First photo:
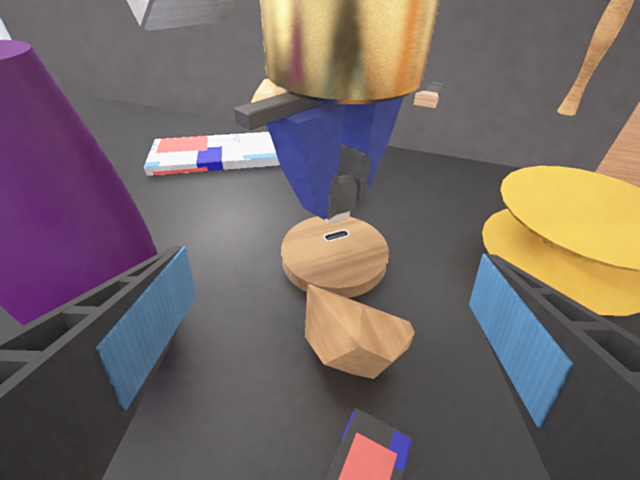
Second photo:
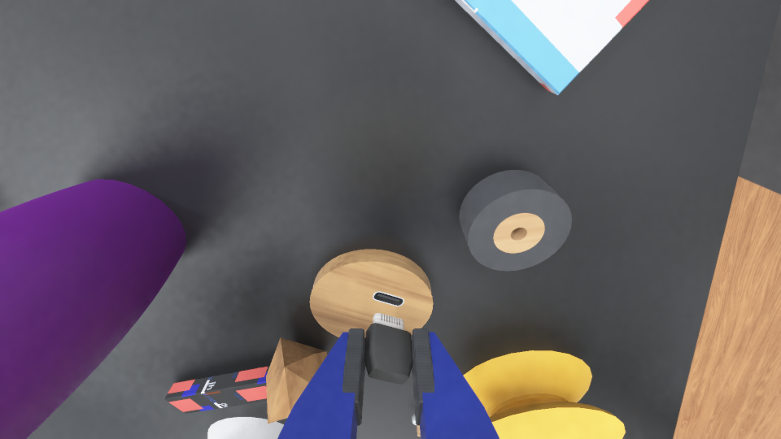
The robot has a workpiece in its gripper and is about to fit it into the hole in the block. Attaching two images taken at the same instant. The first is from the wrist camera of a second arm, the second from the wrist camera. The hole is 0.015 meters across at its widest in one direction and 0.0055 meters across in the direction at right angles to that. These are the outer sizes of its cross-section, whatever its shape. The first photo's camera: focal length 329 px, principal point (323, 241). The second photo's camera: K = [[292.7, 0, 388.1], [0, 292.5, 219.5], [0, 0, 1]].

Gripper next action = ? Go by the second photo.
It's lined up and straight, so push it straight in.
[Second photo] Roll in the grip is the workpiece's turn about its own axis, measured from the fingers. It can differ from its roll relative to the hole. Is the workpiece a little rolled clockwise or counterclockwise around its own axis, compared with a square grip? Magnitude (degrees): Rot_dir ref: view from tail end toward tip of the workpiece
Clockwise, 23°
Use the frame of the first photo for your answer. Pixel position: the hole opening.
(336, 235)
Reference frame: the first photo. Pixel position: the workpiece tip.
(337, 219)
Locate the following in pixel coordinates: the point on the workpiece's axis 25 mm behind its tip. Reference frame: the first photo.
(339, 182)
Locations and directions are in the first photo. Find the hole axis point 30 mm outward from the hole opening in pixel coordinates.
(339, 193)
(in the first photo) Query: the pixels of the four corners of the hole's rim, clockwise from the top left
(323, 235), (345, 229), (349, 234), (327, 241)
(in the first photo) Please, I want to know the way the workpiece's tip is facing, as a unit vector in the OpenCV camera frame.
[-0.02, 0.75, 0.66]
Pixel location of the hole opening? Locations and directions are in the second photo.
(388, 299)
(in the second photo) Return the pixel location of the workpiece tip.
(388, 319)
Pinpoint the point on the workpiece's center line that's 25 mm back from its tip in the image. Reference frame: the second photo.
(388, 372)
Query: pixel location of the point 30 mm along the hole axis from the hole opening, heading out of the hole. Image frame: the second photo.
(388, 355)
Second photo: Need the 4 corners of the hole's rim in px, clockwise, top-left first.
(376, 291), (404, 299), (399, 306), (372, 298)
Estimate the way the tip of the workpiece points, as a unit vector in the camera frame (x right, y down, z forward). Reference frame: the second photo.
[0.00, -0.55, 0.83]
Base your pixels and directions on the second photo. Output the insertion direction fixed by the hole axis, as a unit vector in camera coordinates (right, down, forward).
[0.00, -0.55, 0.83]
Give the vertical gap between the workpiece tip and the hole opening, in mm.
12 mm
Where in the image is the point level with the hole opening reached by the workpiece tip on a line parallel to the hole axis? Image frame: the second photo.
(388, 298)
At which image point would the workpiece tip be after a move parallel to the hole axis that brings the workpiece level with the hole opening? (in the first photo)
(336, 235)
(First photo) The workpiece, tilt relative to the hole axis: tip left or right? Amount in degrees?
0°
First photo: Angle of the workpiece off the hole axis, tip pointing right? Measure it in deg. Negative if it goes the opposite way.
0
